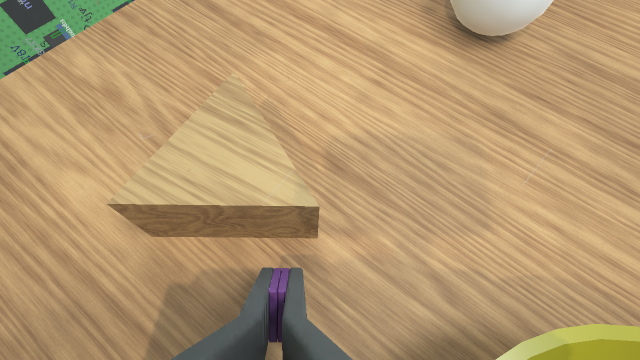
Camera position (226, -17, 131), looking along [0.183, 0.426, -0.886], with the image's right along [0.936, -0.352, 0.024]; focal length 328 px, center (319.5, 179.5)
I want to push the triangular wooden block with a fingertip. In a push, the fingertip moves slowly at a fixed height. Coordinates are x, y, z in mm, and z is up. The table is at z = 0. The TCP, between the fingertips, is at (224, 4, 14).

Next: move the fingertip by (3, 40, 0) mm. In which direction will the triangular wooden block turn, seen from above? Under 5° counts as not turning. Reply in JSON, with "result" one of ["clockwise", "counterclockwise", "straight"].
{"result": "counterclockwise"}

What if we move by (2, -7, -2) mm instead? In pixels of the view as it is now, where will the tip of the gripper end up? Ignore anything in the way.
(295, 310)
